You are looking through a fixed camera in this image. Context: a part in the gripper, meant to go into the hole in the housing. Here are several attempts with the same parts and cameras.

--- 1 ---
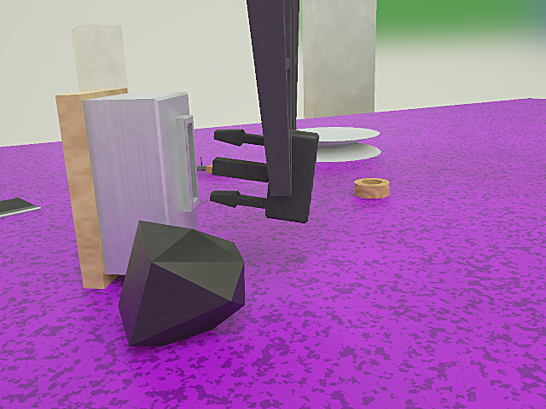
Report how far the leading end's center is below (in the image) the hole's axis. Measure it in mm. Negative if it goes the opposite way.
1.1
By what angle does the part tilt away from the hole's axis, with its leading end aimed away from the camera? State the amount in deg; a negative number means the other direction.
-1.4
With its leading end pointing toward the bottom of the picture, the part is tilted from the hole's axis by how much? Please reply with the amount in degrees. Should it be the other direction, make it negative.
-7.9
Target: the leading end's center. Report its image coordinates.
[213, 165]
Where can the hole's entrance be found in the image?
[192, 163]
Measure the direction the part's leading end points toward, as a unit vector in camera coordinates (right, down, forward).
[-0.98, -0.14, 0.11]

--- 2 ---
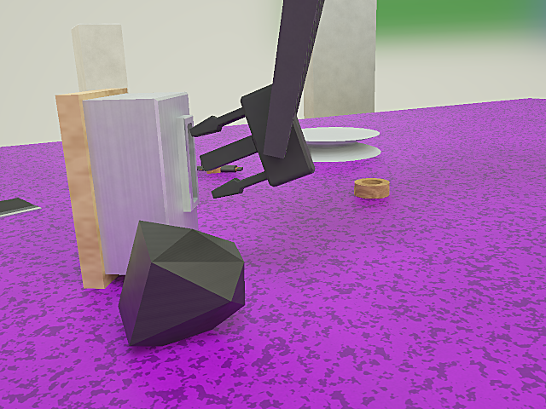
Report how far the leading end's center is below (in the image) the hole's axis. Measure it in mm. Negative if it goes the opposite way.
0.3
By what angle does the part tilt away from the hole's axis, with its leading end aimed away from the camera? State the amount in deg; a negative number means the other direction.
6.8
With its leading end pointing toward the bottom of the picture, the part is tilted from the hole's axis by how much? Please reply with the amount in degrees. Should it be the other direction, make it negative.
19.7
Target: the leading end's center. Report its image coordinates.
[203, 163]
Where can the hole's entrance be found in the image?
[192, 163]
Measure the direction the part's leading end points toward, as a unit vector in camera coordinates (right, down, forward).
[-0.91, 0.32, 0.27]
